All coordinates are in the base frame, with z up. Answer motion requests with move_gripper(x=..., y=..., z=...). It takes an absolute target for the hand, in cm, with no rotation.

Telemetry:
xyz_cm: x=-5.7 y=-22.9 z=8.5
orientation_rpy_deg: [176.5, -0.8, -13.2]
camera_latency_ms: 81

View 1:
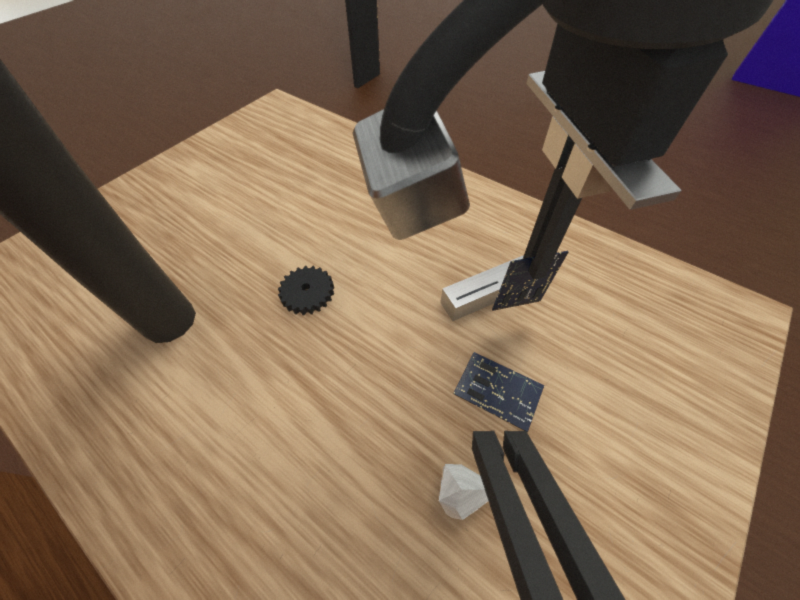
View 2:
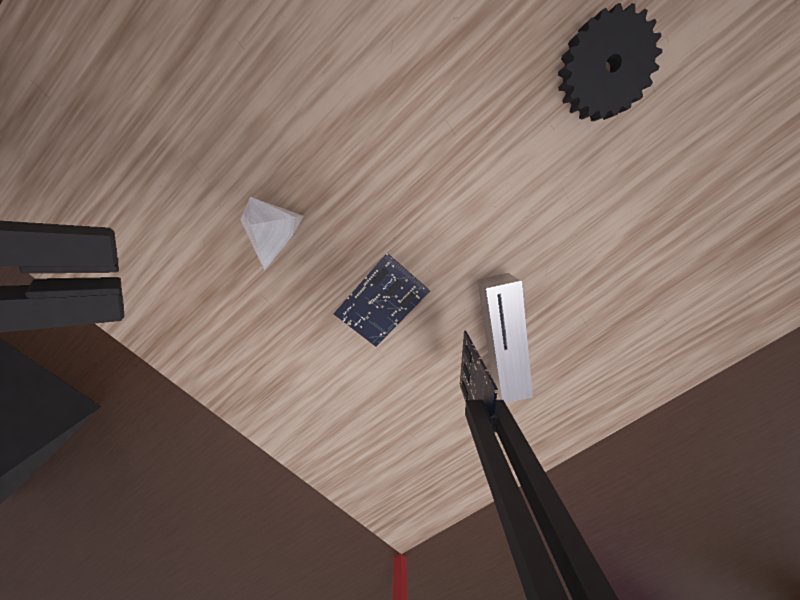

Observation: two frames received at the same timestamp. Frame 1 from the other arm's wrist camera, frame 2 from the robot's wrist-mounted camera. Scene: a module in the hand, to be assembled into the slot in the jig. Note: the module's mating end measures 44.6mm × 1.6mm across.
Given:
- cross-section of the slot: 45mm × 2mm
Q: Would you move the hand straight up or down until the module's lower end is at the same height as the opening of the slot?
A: move_gripper(x=-5.7, y=-22.9, z=7.5)
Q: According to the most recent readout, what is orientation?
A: [176.5, -0.8, -13.2]
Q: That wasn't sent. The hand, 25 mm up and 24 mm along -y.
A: move_gripper(x=-5.7, y=-25.3, z=11.0)
